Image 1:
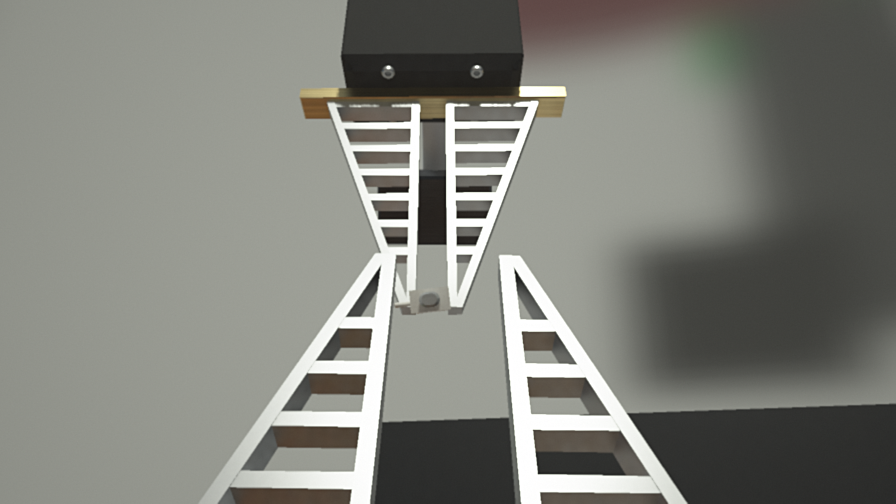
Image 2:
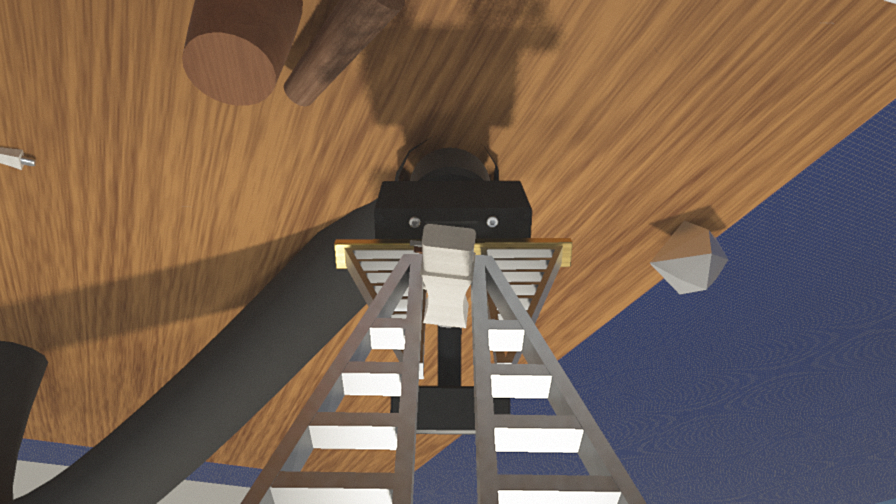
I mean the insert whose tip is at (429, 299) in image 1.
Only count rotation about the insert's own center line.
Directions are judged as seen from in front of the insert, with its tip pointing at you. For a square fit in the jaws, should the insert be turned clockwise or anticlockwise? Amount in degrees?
6.0° clockwise
